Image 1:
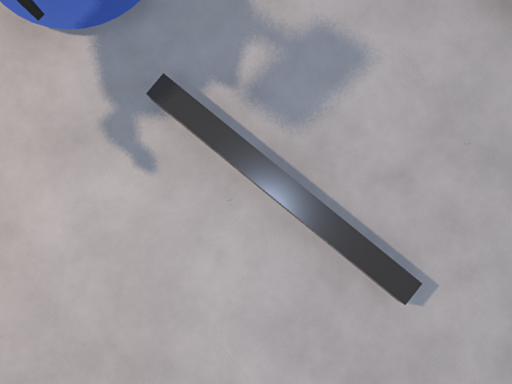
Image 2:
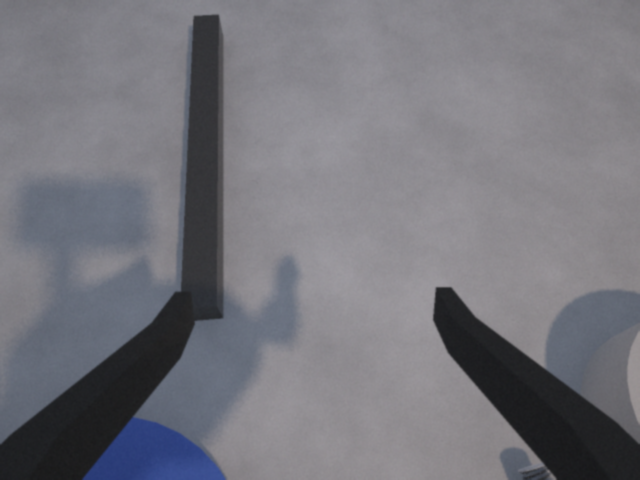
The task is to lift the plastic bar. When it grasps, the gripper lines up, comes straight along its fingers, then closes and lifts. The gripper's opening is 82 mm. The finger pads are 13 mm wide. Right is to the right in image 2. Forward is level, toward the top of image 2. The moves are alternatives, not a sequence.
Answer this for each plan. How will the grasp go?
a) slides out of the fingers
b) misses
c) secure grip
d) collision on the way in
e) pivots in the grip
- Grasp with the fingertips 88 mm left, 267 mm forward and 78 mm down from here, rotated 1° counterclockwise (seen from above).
b
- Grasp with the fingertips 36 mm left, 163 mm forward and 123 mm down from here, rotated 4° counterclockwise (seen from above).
d
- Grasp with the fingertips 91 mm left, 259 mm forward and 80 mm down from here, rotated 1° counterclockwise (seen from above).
b
